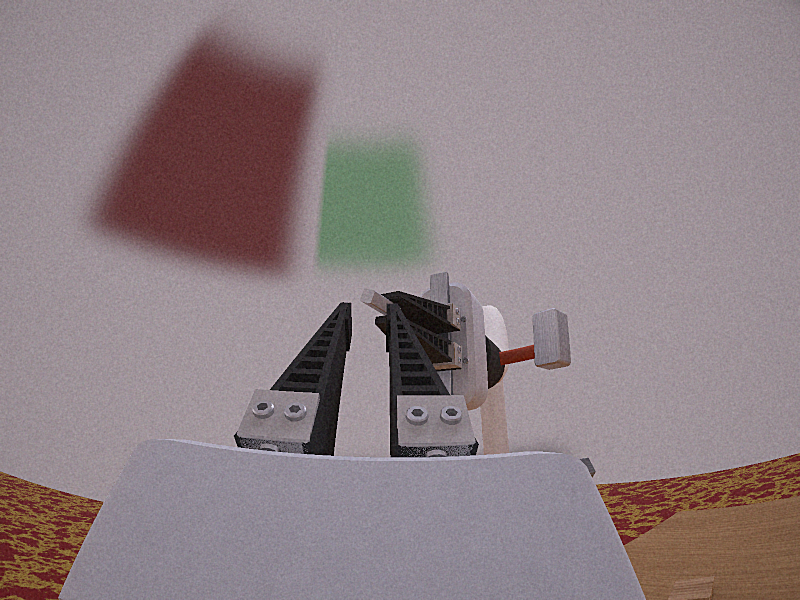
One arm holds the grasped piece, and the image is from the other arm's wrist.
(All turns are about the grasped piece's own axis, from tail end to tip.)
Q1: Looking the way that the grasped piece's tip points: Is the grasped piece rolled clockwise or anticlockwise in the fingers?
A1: anticlockwise
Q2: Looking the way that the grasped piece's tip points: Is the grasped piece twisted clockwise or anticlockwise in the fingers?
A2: anticlockwise
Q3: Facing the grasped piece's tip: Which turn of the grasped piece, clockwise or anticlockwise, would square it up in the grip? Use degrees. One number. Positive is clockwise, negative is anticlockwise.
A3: -20
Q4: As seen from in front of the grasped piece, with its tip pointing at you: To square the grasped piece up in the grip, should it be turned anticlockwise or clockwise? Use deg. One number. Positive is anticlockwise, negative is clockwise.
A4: 20
